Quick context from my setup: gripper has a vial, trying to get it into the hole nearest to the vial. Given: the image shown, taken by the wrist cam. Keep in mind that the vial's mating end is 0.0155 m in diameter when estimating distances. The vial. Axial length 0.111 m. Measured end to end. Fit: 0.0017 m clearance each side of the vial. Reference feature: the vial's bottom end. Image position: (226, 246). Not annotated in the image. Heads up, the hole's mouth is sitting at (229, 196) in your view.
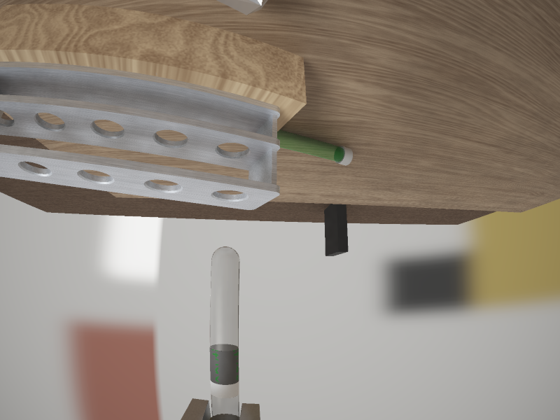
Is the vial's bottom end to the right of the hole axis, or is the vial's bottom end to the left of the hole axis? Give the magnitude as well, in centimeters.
0.07 cm left
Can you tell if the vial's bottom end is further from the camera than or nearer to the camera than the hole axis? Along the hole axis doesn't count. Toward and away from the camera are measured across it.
further
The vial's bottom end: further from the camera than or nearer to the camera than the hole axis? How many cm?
0.62 cm further
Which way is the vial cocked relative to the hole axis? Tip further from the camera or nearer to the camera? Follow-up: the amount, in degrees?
0 deg
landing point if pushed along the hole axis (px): (228, 199)
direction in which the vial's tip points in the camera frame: [0.01, -0.97, 0.25]
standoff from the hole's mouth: 2.67 cm
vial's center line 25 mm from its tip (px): (224, 292)
